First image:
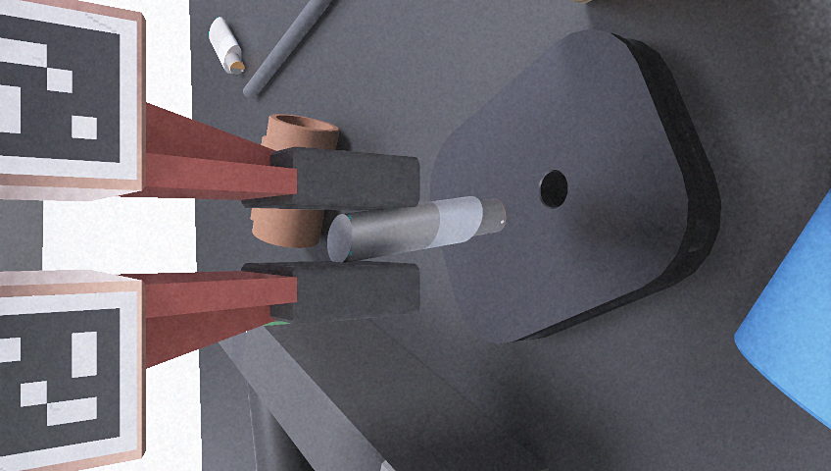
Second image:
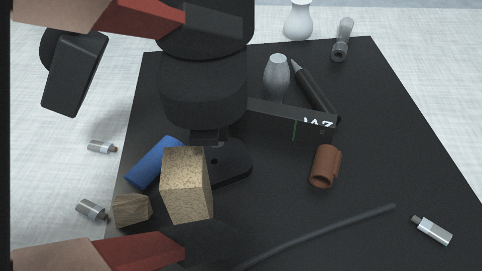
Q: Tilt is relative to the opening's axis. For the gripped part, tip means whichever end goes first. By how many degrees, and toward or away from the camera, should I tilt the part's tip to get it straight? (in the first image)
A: 8 degrees, away from the camera.
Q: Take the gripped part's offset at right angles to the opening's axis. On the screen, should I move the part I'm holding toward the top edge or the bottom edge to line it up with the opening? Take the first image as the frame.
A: top
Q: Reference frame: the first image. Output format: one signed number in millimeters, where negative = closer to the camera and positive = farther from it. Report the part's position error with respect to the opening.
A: 2.4
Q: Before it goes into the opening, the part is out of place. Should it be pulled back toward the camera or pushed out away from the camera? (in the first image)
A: Pulled back
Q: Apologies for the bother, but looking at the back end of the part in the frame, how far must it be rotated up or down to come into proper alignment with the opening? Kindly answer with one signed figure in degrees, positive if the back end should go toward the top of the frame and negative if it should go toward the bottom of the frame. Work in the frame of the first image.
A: +9°
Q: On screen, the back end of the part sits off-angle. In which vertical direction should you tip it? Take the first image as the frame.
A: Up
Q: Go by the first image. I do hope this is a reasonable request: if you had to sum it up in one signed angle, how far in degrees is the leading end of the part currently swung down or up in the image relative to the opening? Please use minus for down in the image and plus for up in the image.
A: +9°
